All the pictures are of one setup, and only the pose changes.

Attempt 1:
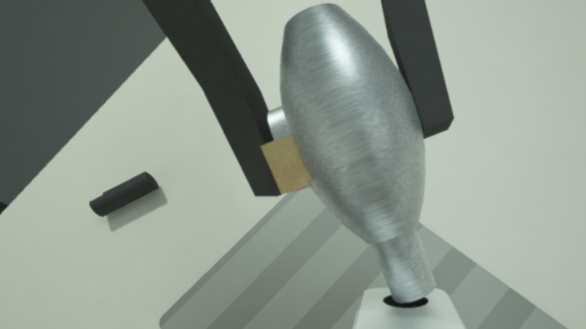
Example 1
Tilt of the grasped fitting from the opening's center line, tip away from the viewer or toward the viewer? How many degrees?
away, 3 degrees
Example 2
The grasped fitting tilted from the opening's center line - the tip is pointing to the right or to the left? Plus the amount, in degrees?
right, 20 degrees
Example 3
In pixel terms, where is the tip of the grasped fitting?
(414, 292)

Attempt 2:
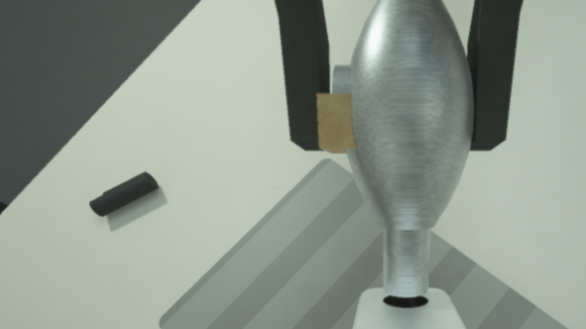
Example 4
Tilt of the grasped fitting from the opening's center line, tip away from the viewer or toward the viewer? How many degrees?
0 degrees
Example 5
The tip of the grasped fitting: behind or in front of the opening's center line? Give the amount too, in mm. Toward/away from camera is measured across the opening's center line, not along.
0.0 mm
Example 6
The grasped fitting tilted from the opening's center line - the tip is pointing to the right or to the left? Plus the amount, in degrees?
0 degrees
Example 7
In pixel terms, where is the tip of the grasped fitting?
(405, 290)

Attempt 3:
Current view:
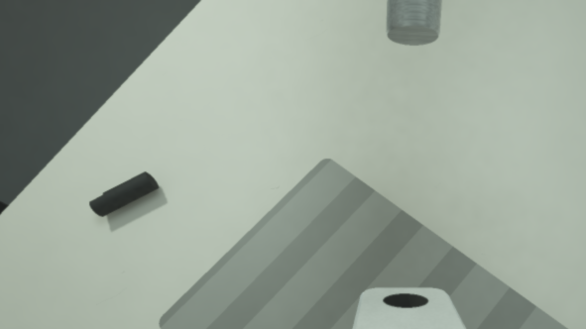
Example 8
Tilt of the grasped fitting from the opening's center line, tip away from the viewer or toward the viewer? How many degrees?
0 degrees
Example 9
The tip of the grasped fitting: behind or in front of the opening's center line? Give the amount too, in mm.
in front, 2.6 mm
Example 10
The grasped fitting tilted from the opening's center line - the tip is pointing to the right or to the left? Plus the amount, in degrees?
left, 2 degrees
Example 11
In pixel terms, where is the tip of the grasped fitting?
(412, 36)

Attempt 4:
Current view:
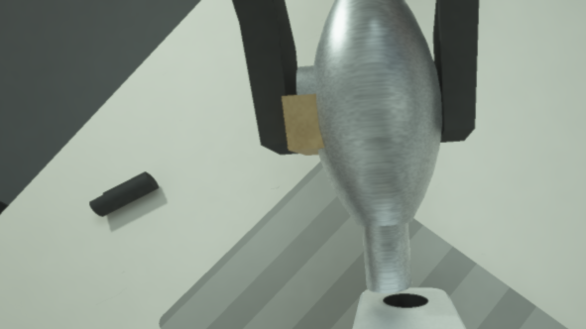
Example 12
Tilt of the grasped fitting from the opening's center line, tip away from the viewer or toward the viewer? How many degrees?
0 degrees
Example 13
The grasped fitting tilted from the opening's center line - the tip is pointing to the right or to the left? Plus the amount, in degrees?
right, 4 degrees
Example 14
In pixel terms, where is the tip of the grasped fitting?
(389, 286)
